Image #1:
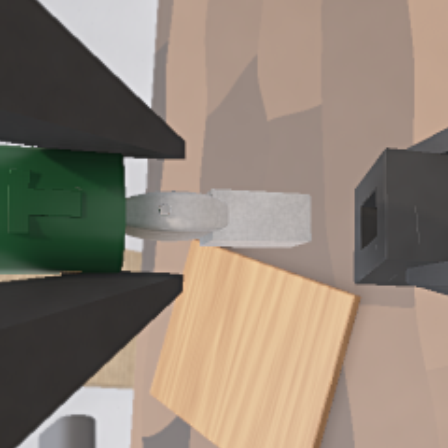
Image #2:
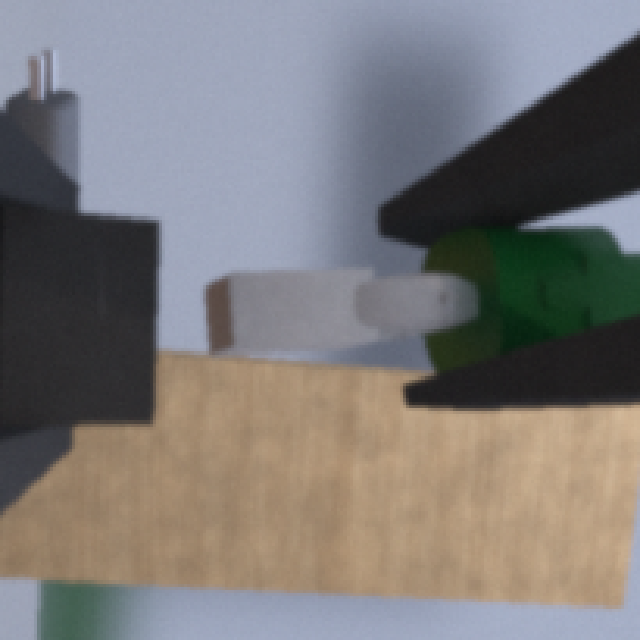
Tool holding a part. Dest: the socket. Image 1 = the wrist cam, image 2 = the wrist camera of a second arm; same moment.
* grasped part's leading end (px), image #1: (301, 222)
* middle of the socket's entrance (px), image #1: (368, 220)
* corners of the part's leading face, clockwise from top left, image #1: (291, 204), (310, 195), (311, 240), (292, 246)
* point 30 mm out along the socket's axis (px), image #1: (201, 207)
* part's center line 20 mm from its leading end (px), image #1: (188, 218)
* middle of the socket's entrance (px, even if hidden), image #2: (118, 319)
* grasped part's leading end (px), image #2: (218, 316)
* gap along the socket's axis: 12.3 mm
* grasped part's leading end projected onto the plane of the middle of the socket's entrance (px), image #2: (112, 311)
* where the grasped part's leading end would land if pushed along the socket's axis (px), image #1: (365, 226)

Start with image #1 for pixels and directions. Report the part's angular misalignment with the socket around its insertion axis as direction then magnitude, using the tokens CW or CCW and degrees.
CW 8.1

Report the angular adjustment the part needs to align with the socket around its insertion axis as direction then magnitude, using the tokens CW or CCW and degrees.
CCW 8.1

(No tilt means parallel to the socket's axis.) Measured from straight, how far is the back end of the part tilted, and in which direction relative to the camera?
10.1°, toward the camera

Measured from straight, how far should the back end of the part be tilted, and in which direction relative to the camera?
10.1°, away from the camera

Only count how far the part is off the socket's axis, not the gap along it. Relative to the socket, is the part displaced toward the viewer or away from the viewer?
Away from the viewer

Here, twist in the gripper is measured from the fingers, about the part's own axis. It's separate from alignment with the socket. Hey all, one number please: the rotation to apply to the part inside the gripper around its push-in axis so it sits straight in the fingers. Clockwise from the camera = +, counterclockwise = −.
8.6°

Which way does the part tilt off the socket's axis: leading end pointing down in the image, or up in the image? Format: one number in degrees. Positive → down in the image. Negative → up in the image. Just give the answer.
-2.1

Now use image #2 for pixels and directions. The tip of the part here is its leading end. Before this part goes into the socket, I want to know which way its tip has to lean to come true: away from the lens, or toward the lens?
Toward the lens

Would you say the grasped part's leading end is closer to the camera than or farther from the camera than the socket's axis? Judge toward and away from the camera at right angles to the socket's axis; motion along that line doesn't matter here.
farther
